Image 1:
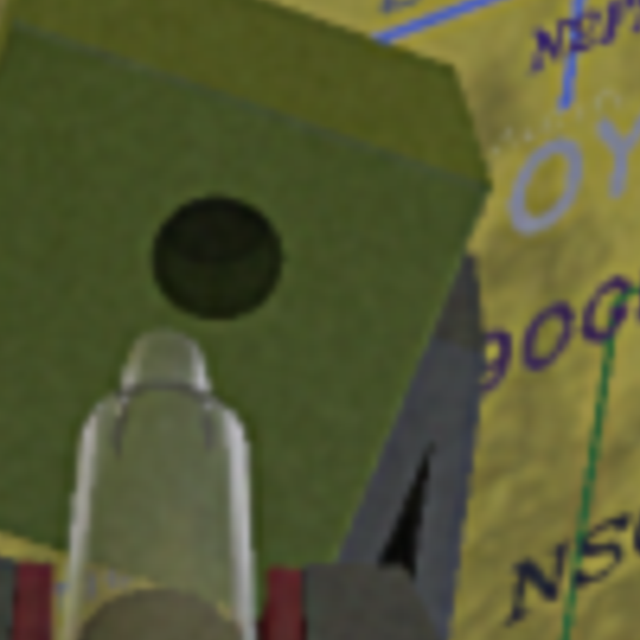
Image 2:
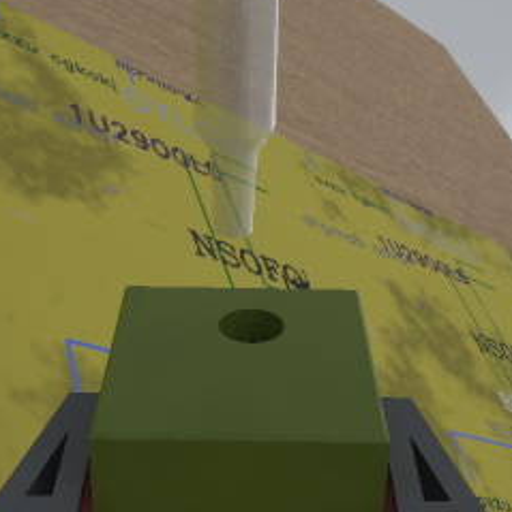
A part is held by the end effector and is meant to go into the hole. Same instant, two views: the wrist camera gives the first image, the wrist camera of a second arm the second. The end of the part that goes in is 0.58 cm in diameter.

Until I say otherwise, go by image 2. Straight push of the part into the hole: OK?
No. Move the part 0.26 cm right and 0.24 cm away from the camera. Then guide it straight in.
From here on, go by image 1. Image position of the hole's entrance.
(216,259)
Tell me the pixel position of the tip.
(165,365)
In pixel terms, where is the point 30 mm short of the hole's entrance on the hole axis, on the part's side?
(220,443)
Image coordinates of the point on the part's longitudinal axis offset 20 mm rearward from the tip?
(161,505)
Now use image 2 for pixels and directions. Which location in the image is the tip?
(232,230)
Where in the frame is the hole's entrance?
(251,325)
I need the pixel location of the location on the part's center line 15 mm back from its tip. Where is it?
(234,113)
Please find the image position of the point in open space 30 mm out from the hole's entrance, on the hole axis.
(256,108)
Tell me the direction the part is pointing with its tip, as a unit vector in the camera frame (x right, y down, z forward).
[-0.02, 0.89, 0.45]
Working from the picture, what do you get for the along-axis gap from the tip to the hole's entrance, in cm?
1.51
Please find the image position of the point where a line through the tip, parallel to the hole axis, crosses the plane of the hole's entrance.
(231,334)
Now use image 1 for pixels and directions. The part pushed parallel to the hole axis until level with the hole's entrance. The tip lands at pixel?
(167,279)
